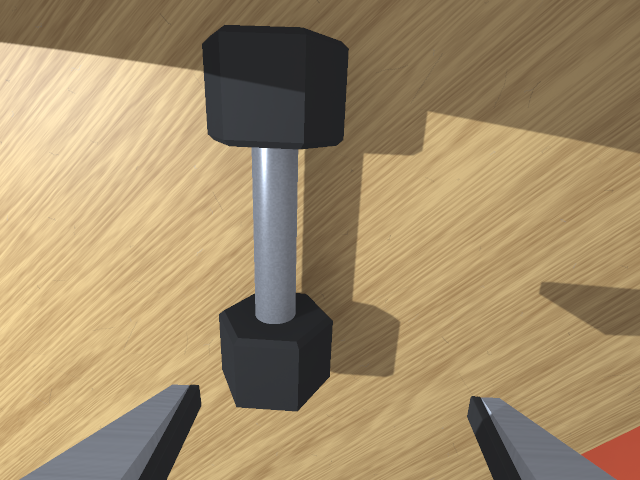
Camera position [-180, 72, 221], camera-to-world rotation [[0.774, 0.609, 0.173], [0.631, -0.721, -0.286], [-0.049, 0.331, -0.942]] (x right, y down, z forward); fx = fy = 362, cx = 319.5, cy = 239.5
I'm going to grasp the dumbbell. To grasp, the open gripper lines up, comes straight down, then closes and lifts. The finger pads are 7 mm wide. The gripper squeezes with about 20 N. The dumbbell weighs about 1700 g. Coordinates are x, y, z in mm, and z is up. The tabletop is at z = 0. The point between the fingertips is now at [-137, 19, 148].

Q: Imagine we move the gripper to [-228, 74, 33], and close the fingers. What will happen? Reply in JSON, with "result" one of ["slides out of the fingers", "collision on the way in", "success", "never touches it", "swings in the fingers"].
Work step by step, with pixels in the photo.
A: Open fingertips: [190, 42] and [335, 41]
Their height above the table: 33 mm
Way in: a finger hits the dumbbell at [335, 44].
Answer: {"result": "collision on the way in"}
